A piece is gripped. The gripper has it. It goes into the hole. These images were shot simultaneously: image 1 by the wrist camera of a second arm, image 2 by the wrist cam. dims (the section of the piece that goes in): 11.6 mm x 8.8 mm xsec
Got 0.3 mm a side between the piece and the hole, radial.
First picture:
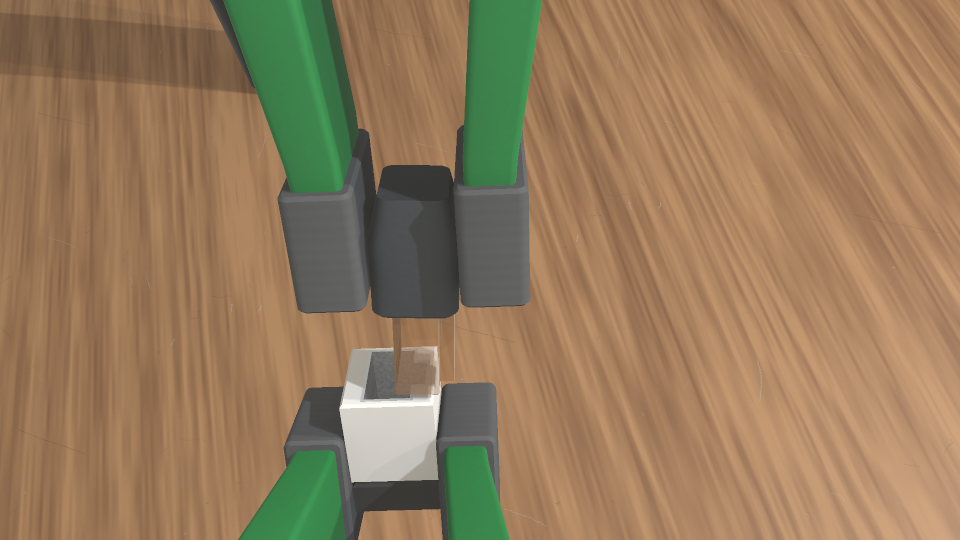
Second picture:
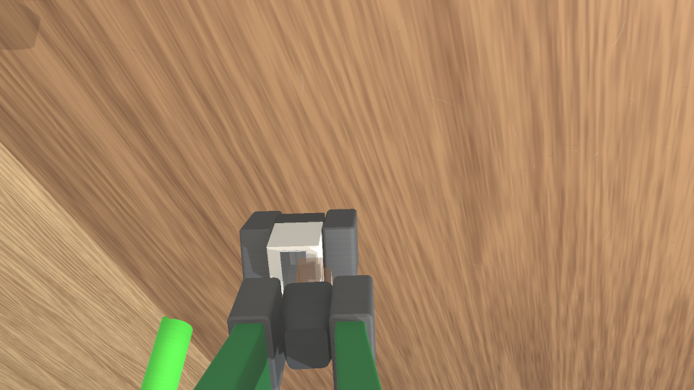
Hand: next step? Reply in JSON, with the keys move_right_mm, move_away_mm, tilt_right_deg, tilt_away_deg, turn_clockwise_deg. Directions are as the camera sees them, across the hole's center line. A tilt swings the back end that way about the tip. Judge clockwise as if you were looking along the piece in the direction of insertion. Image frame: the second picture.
{"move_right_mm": -5.0, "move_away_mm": 0.3, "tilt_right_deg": -3, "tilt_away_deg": 1, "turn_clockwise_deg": 0}

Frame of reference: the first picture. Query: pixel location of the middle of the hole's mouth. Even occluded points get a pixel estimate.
[390, 374]

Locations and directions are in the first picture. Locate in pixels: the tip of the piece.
[419, 371]

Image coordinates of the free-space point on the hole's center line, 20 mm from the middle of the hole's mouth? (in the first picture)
[377, 267]

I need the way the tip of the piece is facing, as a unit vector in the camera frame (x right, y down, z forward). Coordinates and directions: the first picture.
[-0.02, 0.85, 0.53]

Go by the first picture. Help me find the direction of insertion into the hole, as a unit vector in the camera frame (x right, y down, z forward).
[0.04, 0.85, 0.52]

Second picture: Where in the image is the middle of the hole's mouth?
[294, 271]

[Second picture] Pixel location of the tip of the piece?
[312, 275]

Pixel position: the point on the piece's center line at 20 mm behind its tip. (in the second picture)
[309, 316]

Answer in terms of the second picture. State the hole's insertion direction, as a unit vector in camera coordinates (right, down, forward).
[0.04, -0.38, 0.92]

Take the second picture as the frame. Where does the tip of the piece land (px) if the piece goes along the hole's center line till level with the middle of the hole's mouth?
[312, 273]

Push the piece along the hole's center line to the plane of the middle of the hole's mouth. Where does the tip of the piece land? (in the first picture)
[420, 377]

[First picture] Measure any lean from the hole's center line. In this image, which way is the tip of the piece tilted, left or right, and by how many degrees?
Left, 3 degrees

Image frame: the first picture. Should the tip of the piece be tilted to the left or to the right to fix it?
The tip should be tilted to the right.
